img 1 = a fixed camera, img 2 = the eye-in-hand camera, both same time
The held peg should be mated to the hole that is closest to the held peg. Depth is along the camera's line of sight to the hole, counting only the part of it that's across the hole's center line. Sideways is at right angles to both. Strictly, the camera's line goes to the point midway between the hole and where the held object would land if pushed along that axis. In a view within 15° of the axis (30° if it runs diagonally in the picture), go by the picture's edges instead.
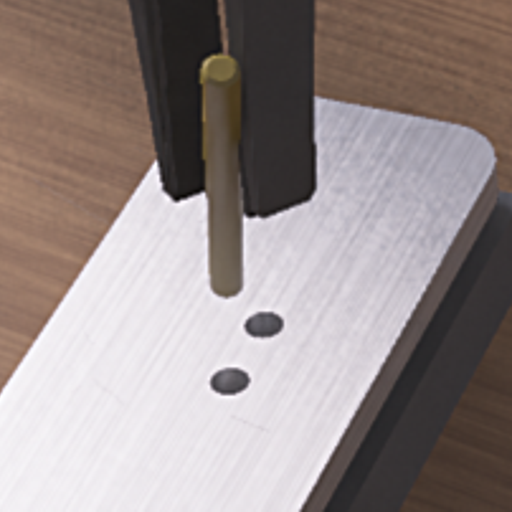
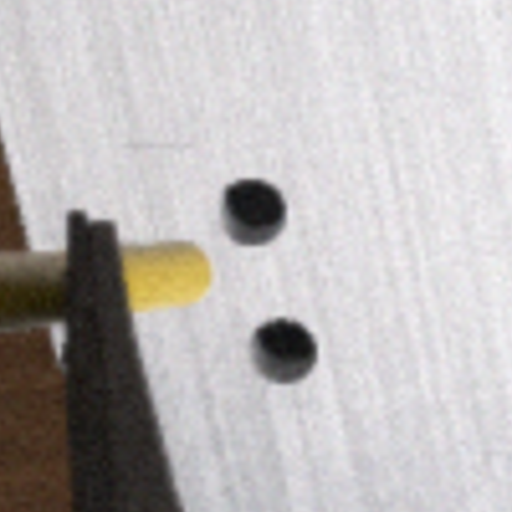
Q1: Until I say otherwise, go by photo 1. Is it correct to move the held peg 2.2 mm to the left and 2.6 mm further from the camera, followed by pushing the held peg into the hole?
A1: No. Tilt the held peg's tail end 4 degrees to the left and 20 degrees further from the camera, pivoting on its tip. Then make that move, and slide it straight in.
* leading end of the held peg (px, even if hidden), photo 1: [226, 285]
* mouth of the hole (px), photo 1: [229, 381]
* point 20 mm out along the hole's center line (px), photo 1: [214, 293]
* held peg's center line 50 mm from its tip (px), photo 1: [222, 130]
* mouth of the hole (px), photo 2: [251, 212]
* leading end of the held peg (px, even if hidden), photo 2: [185, 272]
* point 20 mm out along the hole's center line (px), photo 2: [228, 267]
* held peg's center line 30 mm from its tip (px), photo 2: [22, 291]
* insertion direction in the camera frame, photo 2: [0.23, -0.29, 0.93]
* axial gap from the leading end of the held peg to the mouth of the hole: 23.6 mm
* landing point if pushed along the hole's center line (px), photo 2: [217, 207]
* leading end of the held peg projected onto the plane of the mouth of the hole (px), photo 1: [244, 389]
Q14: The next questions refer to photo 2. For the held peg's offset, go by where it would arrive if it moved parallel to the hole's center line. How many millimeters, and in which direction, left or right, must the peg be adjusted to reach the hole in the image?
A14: 3.2 mm, right
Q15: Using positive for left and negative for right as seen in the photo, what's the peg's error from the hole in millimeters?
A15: +3.2 mm
